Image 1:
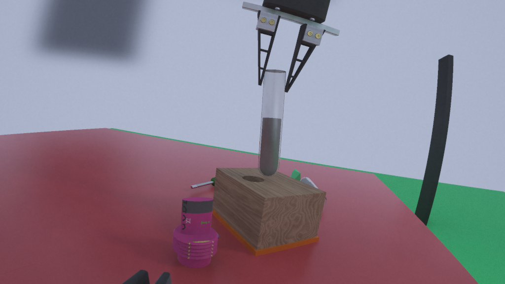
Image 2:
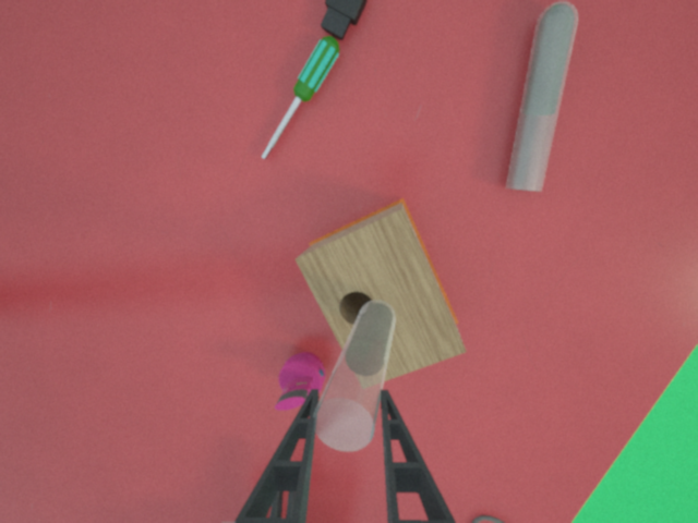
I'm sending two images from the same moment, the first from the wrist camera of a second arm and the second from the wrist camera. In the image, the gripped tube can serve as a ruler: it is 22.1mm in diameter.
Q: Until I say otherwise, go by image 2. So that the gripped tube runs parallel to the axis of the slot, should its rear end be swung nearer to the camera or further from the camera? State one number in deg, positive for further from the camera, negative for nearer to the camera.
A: -1
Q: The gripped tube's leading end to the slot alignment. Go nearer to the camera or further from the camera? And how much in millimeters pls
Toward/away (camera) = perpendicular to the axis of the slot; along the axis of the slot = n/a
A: further, 3.0 mm
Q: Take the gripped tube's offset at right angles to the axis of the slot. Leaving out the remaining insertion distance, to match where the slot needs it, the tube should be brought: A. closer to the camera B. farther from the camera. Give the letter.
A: B
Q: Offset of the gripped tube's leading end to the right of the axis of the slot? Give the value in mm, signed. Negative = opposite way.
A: 14.3
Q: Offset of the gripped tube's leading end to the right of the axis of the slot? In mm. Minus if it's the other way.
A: 14.3
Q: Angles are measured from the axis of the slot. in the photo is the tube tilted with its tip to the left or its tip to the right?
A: right
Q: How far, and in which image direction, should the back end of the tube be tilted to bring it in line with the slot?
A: 4° to the right
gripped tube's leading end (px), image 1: [267, 176]
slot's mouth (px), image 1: [253, 178]
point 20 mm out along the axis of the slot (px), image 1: [255, 159]
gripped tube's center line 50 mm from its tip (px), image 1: [271, 127]
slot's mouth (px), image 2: [356, 308]
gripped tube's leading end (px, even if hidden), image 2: [379, 311]
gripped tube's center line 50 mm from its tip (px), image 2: [367, 348]
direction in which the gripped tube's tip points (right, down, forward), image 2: [0.19, -0.27, 0.94]
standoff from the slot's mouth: 4.3 mm
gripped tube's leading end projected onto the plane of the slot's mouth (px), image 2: [379, 309]
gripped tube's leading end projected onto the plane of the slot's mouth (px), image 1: [267, 180]
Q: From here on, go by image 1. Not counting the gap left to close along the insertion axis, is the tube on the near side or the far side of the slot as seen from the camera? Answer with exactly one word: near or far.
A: far
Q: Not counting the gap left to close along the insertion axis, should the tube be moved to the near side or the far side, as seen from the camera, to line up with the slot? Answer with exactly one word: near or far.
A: near
